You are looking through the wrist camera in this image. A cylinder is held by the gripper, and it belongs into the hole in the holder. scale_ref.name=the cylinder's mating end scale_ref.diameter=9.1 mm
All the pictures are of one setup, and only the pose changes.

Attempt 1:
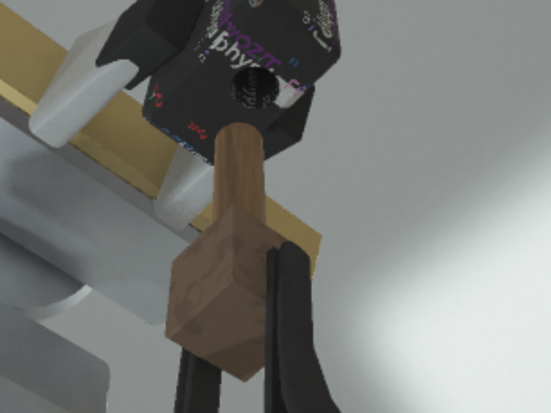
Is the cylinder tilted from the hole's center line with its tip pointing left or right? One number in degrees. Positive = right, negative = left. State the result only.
-2
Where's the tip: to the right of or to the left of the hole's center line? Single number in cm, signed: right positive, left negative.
-0.3
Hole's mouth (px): (255, 88)
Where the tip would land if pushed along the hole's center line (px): (241, 101)

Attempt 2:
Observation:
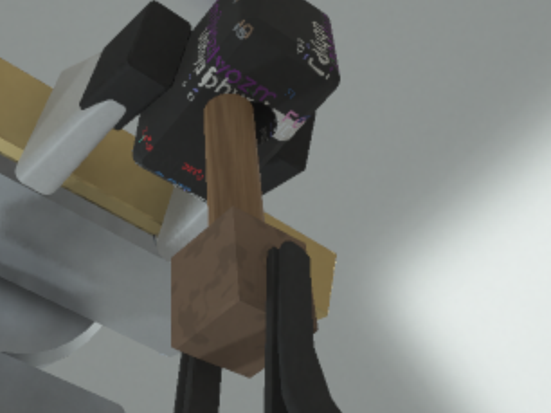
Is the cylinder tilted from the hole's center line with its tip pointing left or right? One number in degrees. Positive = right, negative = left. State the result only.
-4
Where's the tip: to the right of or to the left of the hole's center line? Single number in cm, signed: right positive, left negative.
-0.4
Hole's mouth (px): (251, 123)
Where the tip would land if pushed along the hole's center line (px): (228, 105)

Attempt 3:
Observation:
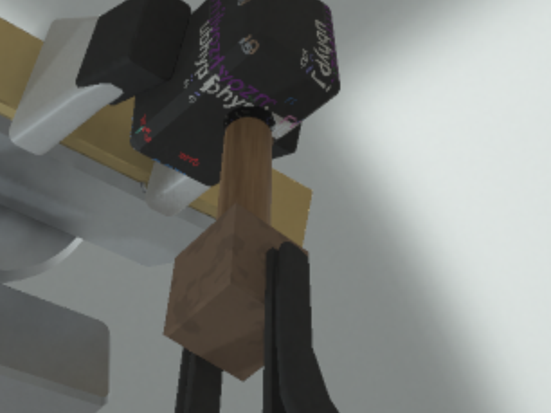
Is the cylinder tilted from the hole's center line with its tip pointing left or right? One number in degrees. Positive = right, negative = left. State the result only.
2
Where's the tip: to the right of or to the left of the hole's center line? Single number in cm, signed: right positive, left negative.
0.0
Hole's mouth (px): (249, 123)
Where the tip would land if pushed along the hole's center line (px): (248, 123)

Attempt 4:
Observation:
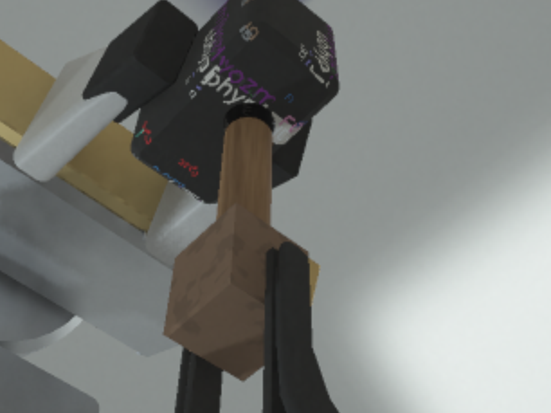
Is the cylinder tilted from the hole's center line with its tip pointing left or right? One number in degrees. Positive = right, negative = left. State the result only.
0
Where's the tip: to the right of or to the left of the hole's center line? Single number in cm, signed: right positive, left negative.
0.0
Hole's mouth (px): (249, 124)
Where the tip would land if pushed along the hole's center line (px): (249, 124)

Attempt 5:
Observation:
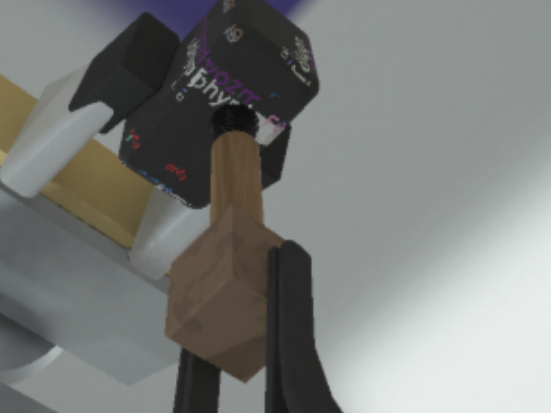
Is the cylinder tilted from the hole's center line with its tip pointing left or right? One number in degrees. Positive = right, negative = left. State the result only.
0
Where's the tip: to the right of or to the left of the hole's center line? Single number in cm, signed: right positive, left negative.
0.0
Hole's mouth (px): (234, 125)
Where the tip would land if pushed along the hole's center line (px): (234, 126)

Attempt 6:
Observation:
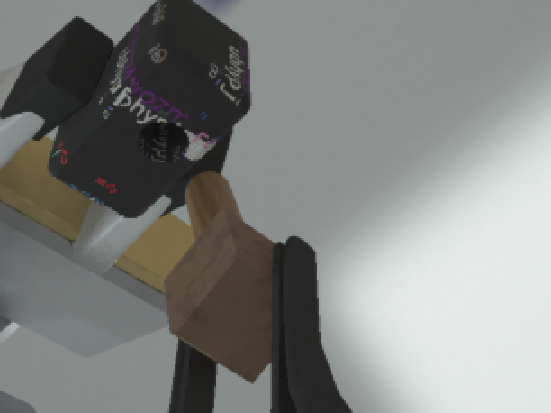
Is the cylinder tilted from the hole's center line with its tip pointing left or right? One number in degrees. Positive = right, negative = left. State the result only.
-6
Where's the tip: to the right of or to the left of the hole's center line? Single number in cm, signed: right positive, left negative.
0.9
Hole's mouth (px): (163, 142)
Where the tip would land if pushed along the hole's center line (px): (208, 171)

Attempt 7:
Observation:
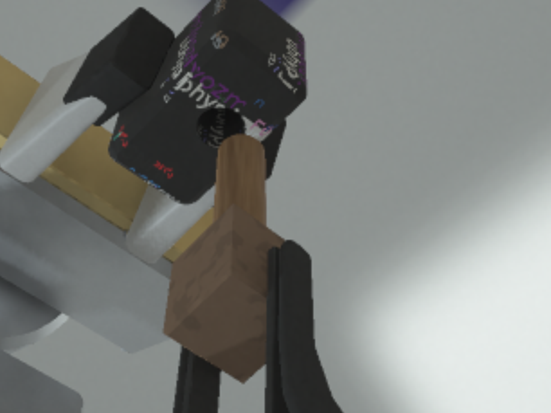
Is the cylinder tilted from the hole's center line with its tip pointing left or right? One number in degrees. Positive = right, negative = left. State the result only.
-1
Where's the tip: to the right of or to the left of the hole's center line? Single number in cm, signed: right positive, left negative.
0.4
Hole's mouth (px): (221, 128)
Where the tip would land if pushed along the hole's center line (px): (243, 125)
